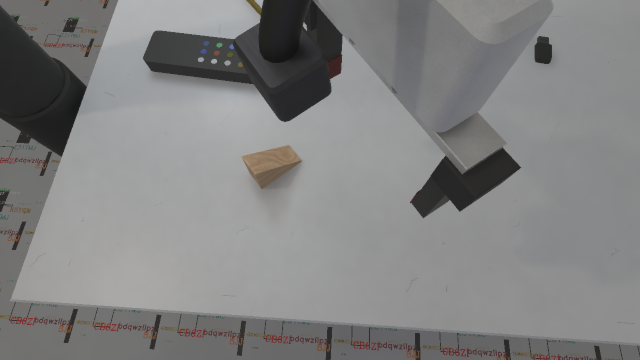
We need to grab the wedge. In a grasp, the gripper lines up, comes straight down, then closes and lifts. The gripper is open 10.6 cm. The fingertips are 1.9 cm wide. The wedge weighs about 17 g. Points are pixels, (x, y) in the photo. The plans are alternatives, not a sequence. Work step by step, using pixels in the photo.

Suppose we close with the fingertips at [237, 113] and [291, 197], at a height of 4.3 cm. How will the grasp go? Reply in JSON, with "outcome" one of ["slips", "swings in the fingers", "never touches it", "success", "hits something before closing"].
Way in: clear.
Between the pads: nothing. They close 0.7 cm short of it.
Answer: {"outcome": "never touches it"}

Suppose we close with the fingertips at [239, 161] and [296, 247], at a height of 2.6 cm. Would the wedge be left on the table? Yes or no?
Way in: clear.
The fingers overlap it by 1.5 cm from their tips.
They meet a corner or a slope.
That's too steep for friction to hold.
Answer: Yes

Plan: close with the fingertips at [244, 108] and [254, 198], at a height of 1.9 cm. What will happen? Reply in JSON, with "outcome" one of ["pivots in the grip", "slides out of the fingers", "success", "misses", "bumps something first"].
Way in: clear.
The fingers overlap it by 2.2 cm from their tips.
Width at the pads: 2.4 cm
Once gripped, the pads press on it head-on.
Weight: about 17 g
Center of mass: [268, 165], 1.6 cm horizontally from the middle of where it's gripped
The pads can hold that.
Answer: {"outcome": "success"}

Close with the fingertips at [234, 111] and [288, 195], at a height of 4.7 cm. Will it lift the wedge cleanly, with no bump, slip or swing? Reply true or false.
Way in: clear.
Between the pads: nothing. They close 0.9 cm short of it.
Answer: false

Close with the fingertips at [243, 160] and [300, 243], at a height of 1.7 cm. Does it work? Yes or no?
Way in: clear.
The fingers overlap it by 2.4 cm from their tips.
They meet a corner or a slope.
That's too steep for friction to hold.
Answer: No
